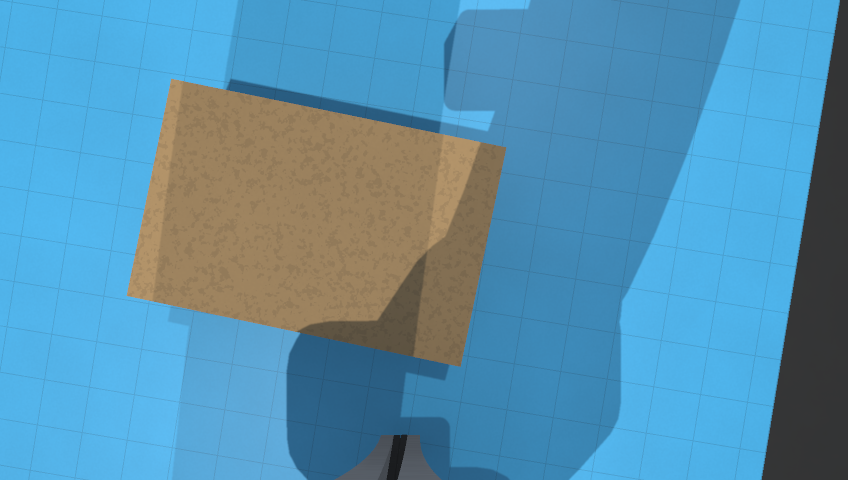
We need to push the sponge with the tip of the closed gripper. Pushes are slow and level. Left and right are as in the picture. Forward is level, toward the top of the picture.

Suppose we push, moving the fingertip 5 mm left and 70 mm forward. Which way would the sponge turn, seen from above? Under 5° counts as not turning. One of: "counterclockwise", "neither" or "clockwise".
counterclockwise

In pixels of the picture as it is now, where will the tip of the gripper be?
(383, 238)
